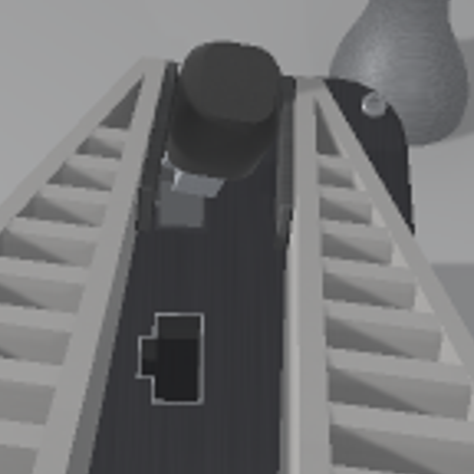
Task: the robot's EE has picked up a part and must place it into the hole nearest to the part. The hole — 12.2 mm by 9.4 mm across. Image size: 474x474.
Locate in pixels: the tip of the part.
(198, 158)

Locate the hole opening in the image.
(182, 188)

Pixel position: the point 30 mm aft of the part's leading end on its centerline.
(232, 93)

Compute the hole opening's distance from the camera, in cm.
21.6 cm

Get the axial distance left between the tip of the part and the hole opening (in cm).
0.98 cm

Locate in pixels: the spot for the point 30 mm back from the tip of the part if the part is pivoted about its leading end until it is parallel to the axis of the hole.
(203, 83)

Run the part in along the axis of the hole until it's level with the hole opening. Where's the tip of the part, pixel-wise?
(196, 178)

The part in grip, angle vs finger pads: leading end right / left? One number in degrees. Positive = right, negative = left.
-8

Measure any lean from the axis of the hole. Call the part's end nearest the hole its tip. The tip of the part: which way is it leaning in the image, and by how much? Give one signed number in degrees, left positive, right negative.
8°

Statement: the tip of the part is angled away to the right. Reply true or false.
false

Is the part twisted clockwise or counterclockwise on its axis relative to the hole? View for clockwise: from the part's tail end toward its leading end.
Clockwise

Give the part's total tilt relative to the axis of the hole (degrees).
8°
